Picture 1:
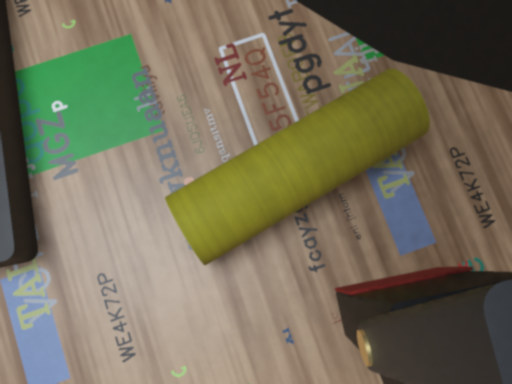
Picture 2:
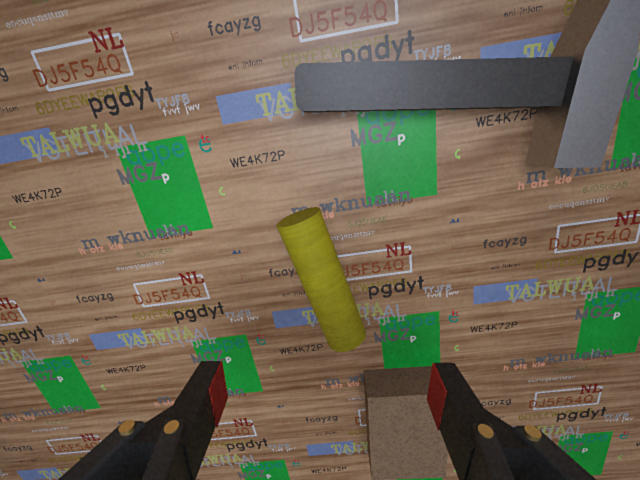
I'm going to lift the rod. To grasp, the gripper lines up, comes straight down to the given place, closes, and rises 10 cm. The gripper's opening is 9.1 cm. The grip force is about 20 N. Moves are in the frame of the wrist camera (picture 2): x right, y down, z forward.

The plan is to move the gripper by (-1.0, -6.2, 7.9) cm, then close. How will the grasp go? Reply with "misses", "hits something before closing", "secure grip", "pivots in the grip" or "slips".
secure grip
